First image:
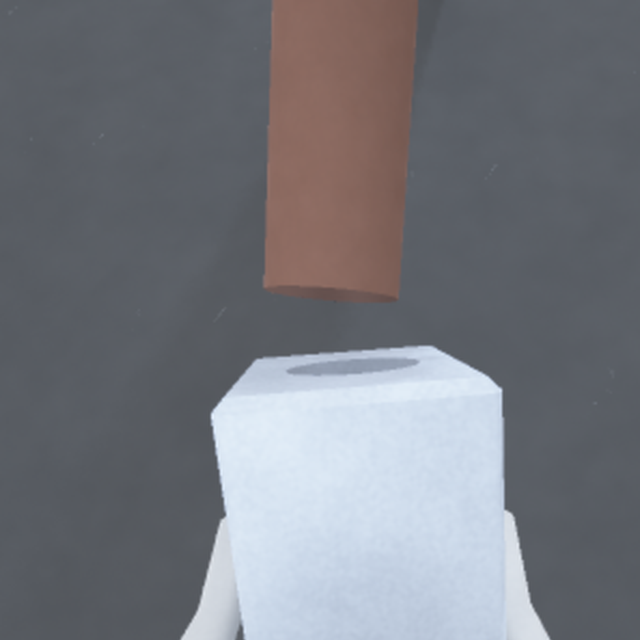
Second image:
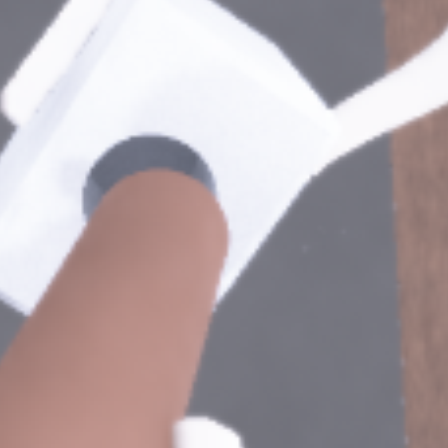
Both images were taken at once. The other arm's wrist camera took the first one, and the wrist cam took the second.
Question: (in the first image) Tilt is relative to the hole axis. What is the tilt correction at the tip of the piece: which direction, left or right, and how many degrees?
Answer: Right, 8.2°

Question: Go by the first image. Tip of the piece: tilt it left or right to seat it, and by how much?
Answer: Right by 8.2°

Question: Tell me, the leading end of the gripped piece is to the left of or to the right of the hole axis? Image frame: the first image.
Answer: left

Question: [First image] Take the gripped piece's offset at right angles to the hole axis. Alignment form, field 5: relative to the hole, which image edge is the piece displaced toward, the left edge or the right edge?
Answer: Left edge

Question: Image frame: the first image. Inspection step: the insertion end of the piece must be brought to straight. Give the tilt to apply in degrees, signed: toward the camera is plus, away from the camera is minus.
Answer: -6.1°

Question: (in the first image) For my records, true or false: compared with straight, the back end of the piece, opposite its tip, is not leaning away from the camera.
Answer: False
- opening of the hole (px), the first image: (353, 366)
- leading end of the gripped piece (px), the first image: (332, 294)
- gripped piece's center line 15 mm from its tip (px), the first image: (338, 163)
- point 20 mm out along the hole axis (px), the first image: (338, 192)
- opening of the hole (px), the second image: (149, 202)
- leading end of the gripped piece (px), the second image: (160, 237)
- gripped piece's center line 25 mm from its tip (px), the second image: (128, 309)
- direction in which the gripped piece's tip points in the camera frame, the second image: [0.16, -0.45, 0.88]
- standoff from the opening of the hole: 8.7 mm
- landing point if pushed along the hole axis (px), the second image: (156, 217)
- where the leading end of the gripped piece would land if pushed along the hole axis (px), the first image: (338, 366)
